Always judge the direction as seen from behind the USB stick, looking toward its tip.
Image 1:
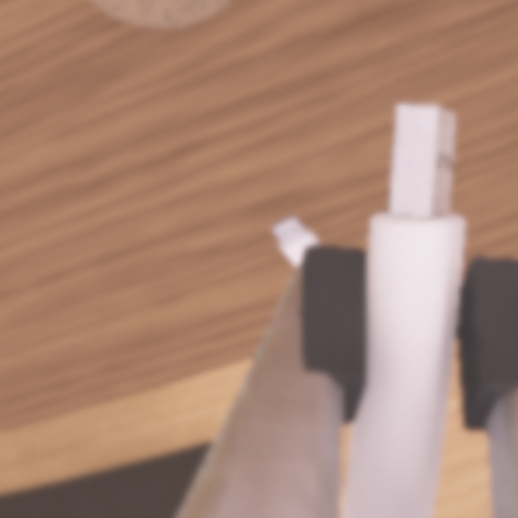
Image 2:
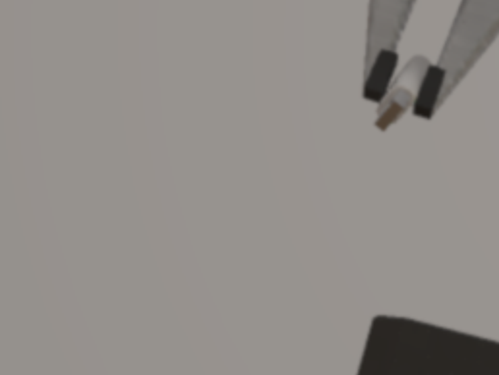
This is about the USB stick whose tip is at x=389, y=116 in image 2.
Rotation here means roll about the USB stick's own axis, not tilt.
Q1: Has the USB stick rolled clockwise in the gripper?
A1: no
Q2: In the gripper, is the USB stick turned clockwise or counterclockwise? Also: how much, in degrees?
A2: 21 degrees counterclockwise
